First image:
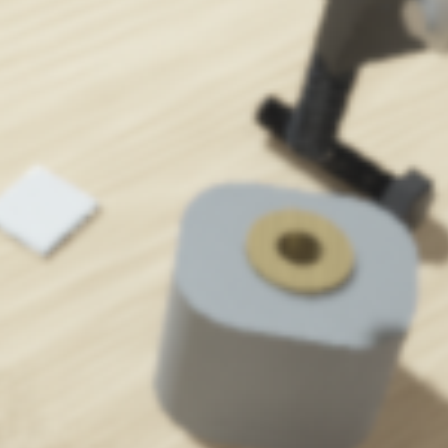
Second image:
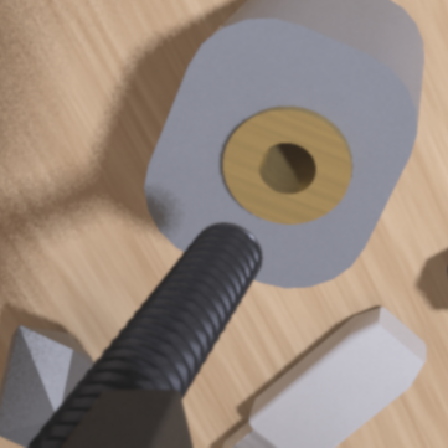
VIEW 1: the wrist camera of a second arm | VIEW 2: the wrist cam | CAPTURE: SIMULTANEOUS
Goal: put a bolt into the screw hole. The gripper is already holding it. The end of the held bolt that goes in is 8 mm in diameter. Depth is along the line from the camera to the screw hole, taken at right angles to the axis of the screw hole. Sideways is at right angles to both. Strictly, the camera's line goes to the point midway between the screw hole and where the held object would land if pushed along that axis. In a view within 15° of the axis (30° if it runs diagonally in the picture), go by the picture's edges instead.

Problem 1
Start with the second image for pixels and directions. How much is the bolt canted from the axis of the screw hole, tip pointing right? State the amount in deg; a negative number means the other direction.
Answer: 6
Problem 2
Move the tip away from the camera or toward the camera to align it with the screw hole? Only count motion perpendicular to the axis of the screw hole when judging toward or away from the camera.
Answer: Away
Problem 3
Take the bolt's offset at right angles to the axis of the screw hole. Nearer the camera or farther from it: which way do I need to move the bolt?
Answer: Farther from it.
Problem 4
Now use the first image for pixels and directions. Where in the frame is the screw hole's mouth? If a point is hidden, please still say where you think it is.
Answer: (300,248)
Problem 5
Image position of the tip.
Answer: (310,142)
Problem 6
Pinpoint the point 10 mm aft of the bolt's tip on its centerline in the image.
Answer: (323,99)
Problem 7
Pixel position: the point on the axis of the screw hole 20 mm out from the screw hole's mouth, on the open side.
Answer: (322,161)
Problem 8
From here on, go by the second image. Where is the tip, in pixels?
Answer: (229,252)
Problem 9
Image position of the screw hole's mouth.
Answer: (287,168)
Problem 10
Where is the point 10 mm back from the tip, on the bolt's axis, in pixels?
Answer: (186,313)
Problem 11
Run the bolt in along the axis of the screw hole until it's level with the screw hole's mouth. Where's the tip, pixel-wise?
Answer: (281,146)
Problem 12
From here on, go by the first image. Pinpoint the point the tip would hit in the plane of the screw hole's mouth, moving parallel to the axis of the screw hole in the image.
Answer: (282,254)
